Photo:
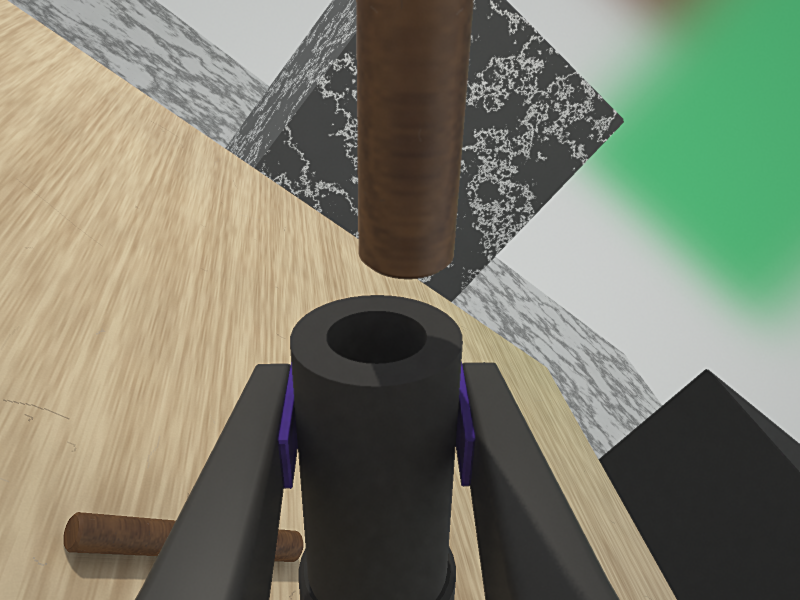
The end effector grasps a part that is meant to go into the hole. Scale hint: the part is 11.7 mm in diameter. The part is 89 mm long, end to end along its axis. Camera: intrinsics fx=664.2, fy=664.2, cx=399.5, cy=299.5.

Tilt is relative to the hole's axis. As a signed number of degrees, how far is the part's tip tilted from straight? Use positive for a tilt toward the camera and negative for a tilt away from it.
-4°
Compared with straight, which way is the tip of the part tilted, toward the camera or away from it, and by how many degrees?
Away from the camera, 4°
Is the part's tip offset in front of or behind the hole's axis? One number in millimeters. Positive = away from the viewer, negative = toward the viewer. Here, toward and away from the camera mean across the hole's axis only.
1
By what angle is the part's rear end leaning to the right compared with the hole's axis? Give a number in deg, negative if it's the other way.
1
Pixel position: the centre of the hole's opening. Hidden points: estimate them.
[376, 335]
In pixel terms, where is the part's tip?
[405, 259]
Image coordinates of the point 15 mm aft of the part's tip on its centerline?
[410, 140]
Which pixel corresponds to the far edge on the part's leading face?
[405, 240]
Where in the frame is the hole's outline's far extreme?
[377, 310]
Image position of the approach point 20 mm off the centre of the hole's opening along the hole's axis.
[376, 188]
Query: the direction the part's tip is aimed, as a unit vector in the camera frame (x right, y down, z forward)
[-0.03, 0.85, 0.53]
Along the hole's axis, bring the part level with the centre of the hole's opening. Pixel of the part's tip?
[404, 333]
